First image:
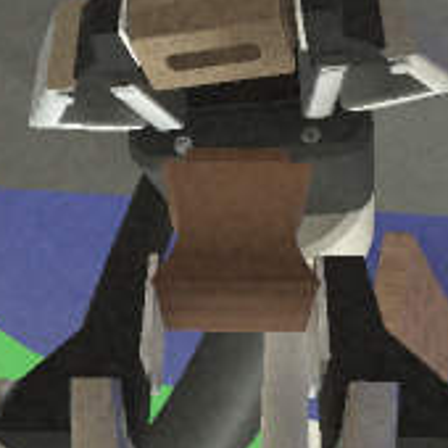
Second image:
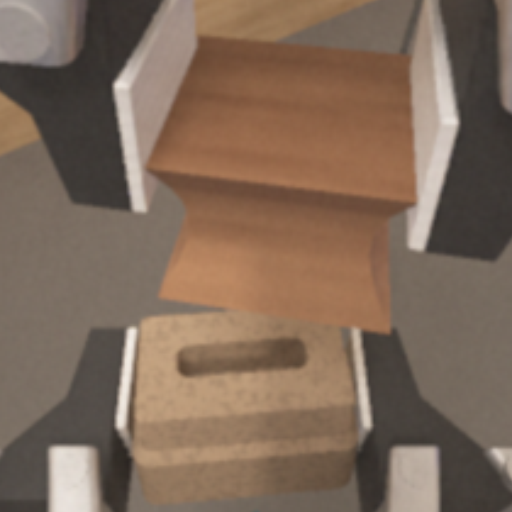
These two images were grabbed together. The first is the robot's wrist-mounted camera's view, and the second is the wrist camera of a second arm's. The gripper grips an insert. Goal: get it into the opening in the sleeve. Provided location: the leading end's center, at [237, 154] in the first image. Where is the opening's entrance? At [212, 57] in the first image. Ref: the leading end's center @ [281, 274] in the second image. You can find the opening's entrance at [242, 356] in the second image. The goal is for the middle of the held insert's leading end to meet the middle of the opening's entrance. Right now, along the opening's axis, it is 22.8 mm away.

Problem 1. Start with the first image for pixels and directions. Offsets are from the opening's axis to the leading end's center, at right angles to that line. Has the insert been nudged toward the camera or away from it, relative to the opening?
Away from it
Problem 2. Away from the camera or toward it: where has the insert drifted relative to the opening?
Away from it
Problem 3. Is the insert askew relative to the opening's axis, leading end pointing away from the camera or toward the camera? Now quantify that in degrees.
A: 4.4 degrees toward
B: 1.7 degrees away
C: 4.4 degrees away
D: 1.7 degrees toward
D
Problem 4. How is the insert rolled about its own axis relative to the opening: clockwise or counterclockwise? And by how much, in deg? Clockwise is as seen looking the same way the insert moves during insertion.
Clockwise, 14.4 degrees
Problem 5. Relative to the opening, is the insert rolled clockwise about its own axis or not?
Yes
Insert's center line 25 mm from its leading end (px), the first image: [235, 286]
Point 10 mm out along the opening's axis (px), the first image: [210, 95]
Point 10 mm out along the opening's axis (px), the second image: [241, 318]
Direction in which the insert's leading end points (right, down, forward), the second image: [0.00, 0.79, 0.61]
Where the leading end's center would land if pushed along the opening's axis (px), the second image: [278, 371]
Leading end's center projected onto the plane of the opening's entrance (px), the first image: [240, 62]
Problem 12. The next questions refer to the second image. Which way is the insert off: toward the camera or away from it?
Toward the camera, 2 mm.
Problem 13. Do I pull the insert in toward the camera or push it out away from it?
Push it out away from the camera, 2 mm.
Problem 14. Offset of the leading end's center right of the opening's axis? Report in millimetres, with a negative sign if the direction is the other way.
6
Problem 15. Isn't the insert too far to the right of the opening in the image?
Yes
